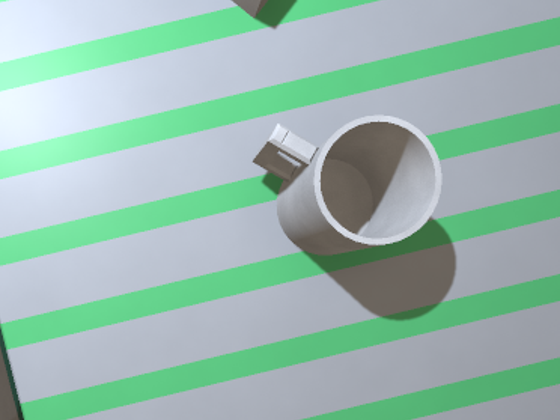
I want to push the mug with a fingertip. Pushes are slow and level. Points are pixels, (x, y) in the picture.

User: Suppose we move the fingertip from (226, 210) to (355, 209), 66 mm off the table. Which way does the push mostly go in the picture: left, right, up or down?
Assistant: right

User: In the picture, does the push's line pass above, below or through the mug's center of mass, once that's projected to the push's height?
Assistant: Below it

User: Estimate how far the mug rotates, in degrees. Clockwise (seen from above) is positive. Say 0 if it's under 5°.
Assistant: -27
